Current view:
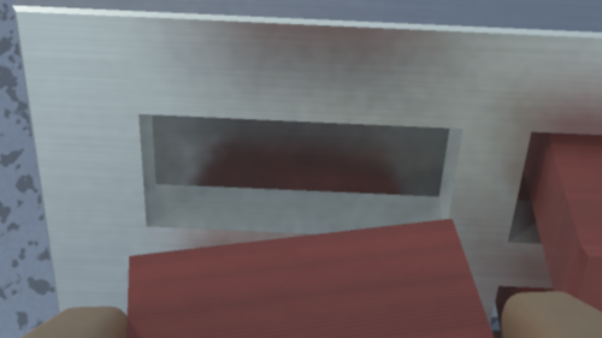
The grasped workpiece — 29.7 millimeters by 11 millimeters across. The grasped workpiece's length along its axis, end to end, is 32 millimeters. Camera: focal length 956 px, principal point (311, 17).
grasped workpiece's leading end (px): (294, 271)
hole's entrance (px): (298, 179)
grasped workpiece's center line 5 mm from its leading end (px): (300, 313)
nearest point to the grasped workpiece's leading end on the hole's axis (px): (292, 310)
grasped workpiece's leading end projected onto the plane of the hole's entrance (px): (300, 142)

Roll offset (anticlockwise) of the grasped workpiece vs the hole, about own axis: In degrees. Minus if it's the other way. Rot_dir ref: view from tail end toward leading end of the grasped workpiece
4

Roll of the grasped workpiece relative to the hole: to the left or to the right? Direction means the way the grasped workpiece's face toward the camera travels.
left

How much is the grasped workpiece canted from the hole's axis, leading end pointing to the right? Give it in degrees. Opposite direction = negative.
-9

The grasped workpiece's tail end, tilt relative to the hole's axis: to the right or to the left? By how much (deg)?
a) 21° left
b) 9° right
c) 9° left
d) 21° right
b

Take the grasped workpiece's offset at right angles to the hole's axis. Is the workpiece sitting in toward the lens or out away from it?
in

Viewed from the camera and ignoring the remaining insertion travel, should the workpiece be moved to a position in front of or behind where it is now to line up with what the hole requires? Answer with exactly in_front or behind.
behind

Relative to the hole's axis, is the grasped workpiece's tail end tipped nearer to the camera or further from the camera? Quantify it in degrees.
1° further

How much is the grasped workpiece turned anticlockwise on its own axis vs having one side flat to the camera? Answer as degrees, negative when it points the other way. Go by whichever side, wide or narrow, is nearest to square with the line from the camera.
-4
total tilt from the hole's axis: 9°
